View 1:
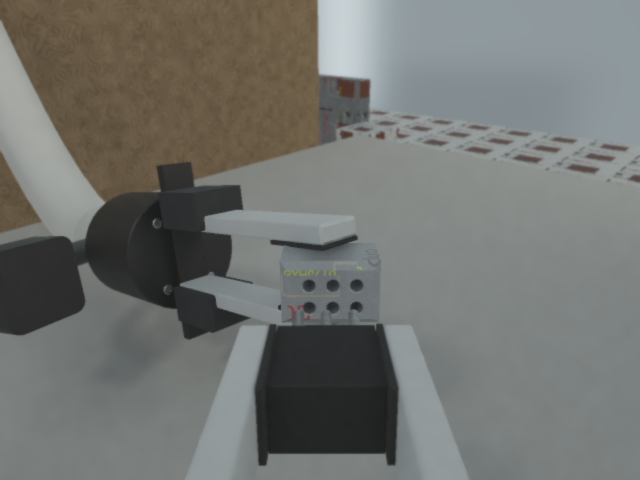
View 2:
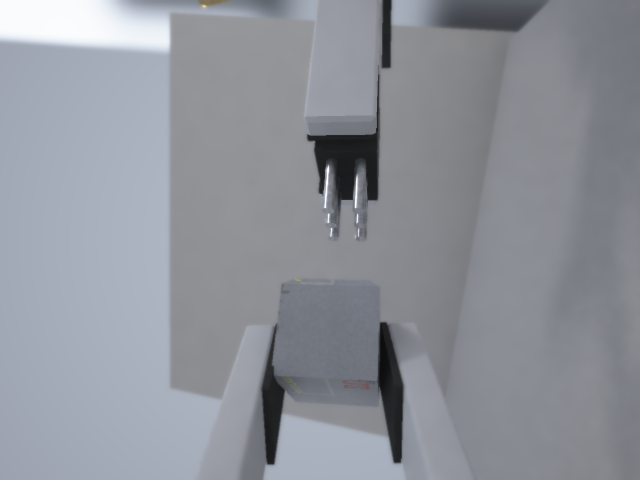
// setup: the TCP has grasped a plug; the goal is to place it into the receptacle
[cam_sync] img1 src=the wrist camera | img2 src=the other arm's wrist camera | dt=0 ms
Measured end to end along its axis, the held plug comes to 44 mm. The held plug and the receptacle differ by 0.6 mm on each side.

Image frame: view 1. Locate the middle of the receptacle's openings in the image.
(332, 297)
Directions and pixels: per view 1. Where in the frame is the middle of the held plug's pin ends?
(326, 327)
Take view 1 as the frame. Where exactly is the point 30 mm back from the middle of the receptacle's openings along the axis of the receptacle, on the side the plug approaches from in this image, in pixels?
(334, 340)
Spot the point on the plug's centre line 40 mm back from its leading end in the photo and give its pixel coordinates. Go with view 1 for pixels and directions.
(326, 410)
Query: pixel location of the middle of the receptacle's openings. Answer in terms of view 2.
(340, 302)
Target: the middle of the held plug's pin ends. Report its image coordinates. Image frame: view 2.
(345, 225)
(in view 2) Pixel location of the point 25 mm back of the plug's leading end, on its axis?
(349, 152)
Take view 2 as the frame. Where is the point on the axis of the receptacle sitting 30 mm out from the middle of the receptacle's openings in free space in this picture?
(346, 203)
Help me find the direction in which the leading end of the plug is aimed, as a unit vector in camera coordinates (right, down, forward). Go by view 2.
[-0.08, 0.89, -0.45]
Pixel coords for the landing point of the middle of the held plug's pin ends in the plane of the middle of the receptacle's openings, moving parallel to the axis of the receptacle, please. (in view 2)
(340, 299)
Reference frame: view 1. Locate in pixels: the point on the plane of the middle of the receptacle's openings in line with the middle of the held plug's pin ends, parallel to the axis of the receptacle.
(325, 298)
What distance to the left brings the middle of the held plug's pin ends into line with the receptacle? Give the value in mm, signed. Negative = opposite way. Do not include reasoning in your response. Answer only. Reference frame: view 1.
-2.3
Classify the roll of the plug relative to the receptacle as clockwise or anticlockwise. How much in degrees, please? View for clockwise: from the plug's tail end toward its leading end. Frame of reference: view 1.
0°
